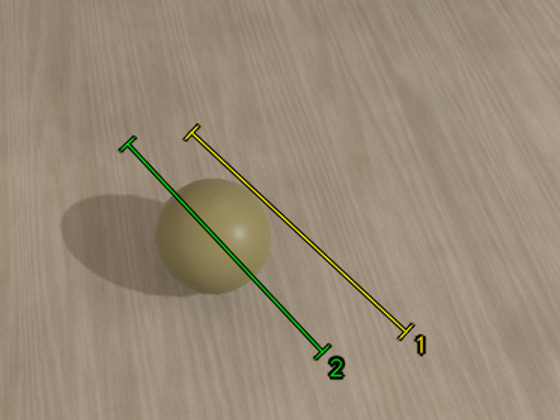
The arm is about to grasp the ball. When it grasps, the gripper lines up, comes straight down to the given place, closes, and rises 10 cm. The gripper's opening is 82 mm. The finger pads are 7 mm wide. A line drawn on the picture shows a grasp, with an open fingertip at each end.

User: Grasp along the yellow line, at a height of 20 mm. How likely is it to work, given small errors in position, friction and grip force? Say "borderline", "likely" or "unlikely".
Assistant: unlikely
